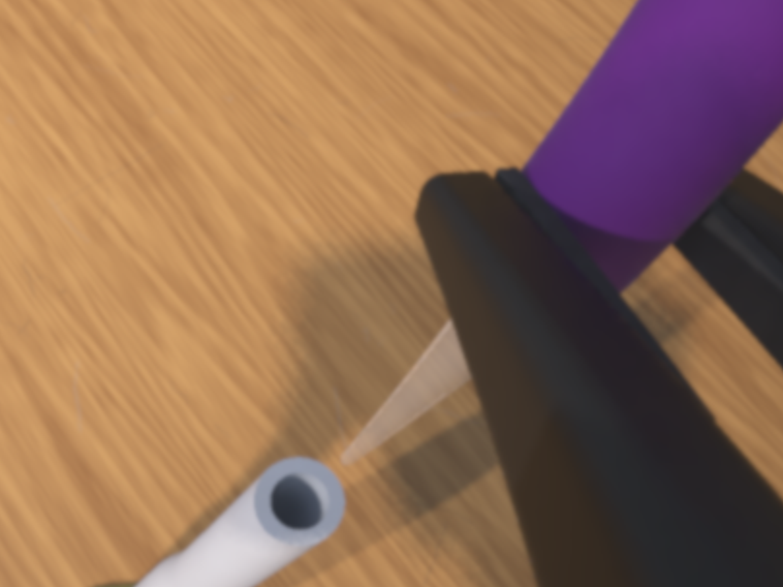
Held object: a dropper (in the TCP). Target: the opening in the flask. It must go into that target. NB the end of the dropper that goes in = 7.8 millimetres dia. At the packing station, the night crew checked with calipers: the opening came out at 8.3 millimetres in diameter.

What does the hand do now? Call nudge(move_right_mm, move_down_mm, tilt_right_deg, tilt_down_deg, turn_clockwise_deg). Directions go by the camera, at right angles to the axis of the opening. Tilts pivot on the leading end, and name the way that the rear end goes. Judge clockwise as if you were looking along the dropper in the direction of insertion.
nudge(0.2, 0.0, 0, 0, 0)
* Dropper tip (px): [347, 459]
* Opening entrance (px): [299, 501]
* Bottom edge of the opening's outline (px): [303, 530]
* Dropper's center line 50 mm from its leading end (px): [542, 264]
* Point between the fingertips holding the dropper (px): [578, 185]
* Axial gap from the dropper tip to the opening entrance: 19.4 mm
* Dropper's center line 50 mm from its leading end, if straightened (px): [543, 264]
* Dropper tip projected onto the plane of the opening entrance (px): [298, 501]
